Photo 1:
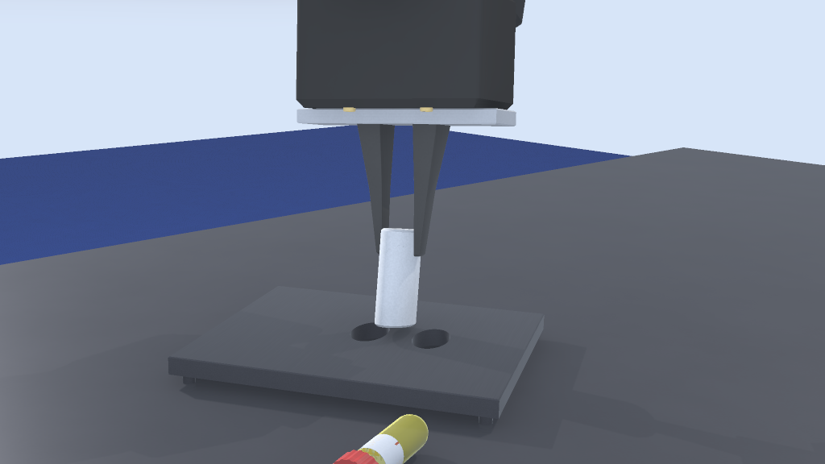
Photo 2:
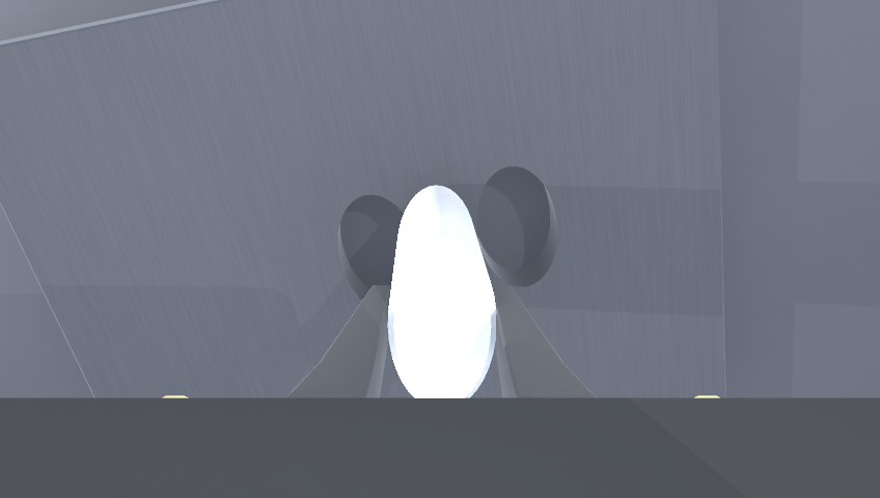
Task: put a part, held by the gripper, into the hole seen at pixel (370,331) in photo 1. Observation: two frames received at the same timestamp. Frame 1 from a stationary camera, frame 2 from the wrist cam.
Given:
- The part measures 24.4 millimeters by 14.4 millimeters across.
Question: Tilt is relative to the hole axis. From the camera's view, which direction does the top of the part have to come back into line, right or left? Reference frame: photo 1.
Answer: Left
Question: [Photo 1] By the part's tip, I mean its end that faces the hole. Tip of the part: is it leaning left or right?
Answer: Left.
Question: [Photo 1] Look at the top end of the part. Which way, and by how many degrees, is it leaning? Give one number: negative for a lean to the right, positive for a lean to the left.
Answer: -3°
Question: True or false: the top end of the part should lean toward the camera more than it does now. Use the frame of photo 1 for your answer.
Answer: True
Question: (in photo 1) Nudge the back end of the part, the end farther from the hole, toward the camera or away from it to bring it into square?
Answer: Toward the camera
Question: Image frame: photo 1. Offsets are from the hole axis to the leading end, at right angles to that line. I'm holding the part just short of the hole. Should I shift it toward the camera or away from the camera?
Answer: I should shift it away from the camera.
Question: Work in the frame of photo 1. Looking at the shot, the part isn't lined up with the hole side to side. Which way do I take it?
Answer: Left
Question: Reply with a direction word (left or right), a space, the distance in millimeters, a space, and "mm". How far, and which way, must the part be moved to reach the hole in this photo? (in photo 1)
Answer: left 10 mm
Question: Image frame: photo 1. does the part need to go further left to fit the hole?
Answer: yes
